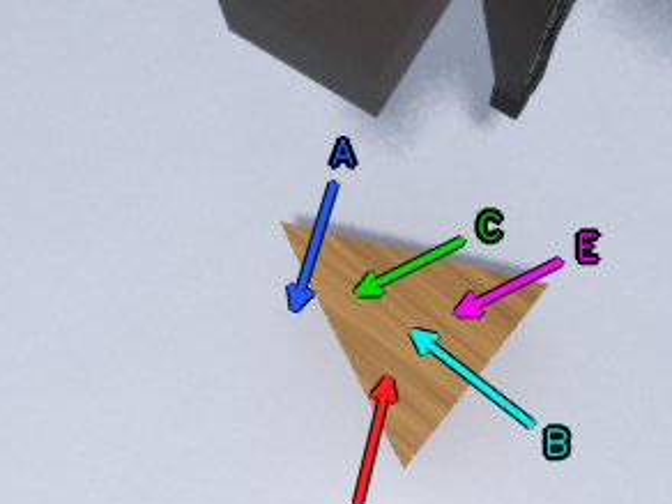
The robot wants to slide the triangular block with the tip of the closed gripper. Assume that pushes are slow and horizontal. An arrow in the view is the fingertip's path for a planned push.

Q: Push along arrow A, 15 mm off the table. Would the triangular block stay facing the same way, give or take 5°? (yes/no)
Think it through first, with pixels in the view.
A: The push goes from [333, 184] to [295, 307].
In the view, it goes mostly down.
The center of mass is at [409, 337].
The push's line passes left of the center of mass.
Pushing down, left of the center of mass, turns it counterclockwise.
Answer: no
